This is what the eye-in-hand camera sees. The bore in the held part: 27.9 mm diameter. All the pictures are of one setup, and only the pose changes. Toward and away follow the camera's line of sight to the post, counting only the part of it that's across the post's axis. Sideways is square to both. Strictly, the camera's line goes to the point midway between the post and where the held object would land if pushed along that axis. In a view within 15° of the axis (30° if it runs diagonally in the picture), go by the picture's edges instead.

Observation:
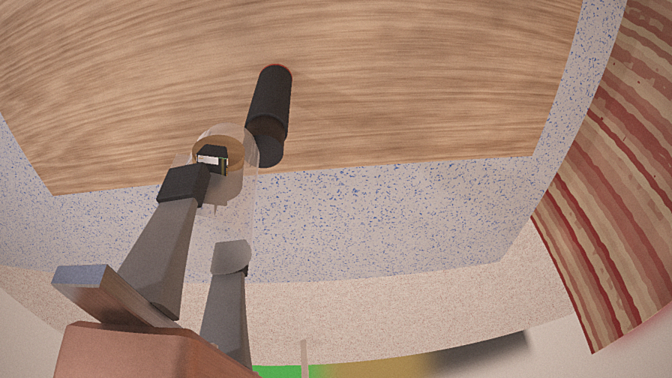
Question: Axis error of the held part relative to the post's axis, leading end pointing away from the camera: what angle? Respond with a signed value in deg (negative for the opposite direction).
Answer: 0.6
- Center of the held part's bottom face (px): (229, 144)
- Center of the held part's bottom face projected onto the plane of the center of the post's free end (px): (231, 140)
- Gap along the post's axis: 4.2 mm

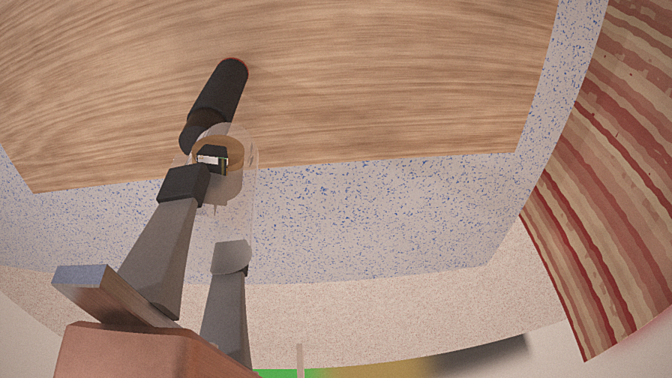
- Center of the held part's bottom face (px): (229, 144)
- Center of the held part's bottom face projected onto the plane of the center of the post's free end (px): (229, 144)
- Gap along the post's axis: 0.4 mm

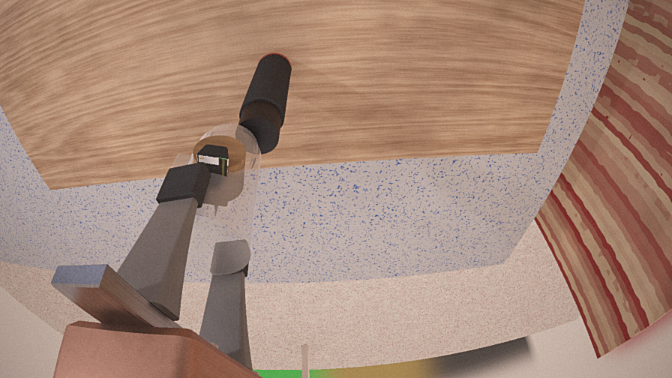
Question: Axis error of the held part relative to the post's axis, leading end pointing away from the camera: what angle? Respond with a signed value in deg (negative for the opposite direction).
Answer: 0.1
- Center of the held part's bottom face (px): (232, 145)
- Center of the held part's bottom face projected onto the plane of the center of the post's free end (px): (233, 141)
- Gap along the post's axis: 4.0 mm

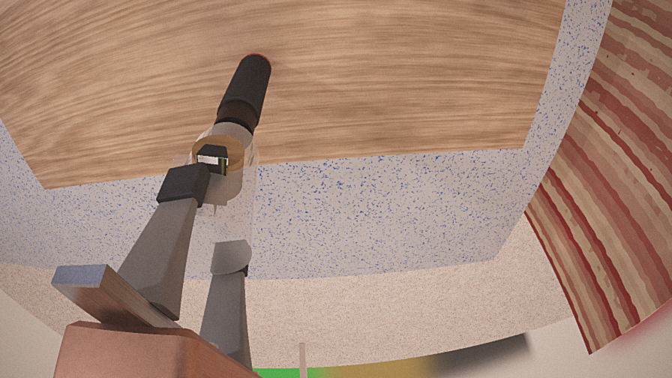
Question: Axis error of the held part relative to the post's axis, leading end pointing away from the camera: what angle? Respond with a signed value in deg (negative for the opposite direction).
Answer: 0.0
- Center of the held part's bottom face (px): (229, 144)
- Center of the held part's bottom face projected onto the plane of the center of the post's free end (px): (232, 134)
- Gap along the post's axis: 10.3 mm

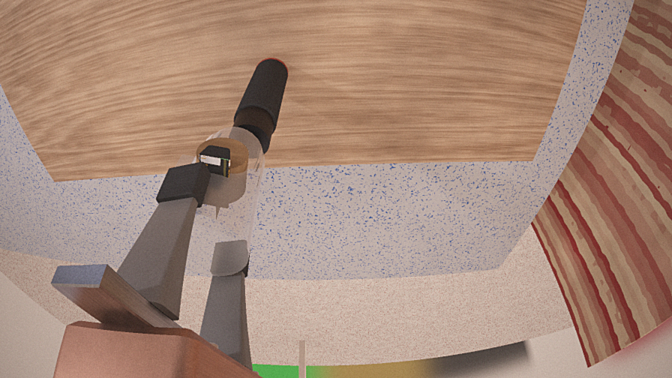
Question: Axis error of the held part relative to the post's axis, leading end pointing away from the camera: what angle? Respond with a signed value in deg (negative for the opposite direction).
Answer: 2.6
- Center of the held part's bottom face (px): (236, 149)
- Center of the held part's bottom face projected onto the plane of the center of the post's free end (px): (239, 139)
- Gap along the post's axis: 9.6 mm

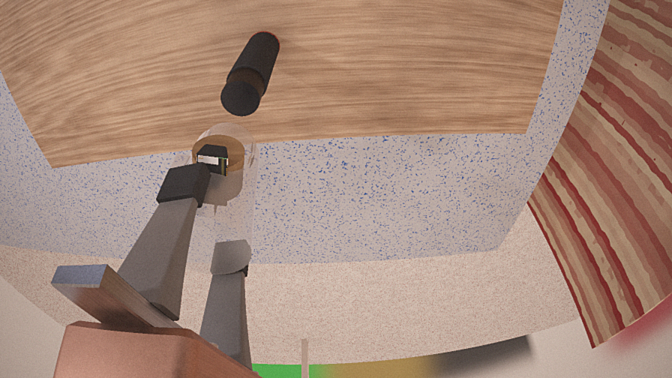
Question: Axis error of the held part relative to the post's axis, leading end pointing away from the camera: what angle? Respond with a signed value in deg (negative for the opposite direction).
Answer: 1.0
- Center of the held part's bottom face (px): (229, 144)
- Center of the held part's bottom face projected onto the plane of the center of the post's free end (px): (239, 117)
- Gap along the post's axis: 30.3 mm

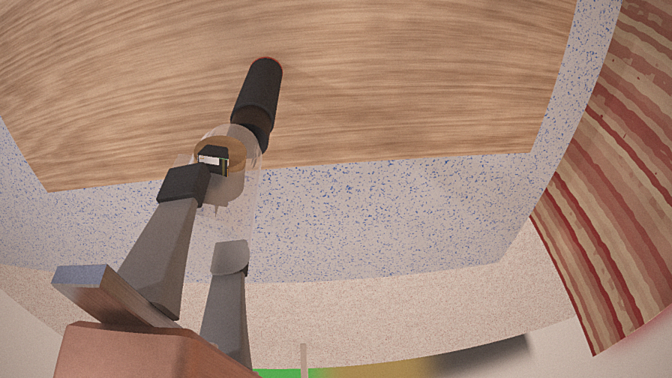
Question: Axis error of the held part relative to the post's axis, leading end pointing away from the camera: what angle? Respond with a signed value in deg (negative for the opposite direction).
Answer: 0.0
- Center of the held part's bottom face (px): (233, 146)
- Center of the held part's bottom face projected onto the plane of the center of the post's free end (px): (234, 141)
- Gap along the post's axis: 4.9 mm

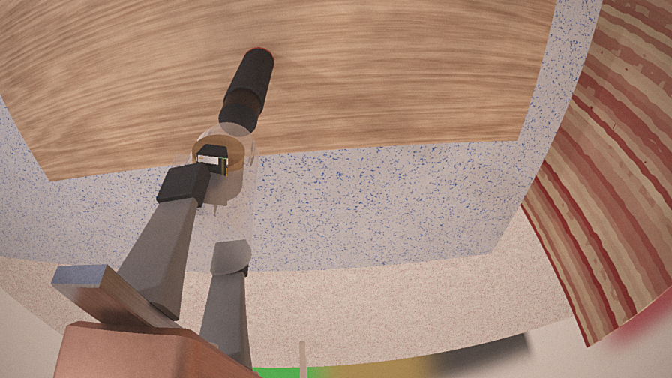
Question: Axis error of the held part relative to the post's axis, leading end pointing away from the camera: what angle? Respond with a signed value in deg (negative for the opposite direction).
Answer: 0.0
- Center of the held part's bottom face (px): (229, 144)
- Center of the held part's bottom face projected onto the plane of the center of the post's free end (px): (237, 120)
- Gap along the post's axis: 26.6 mm
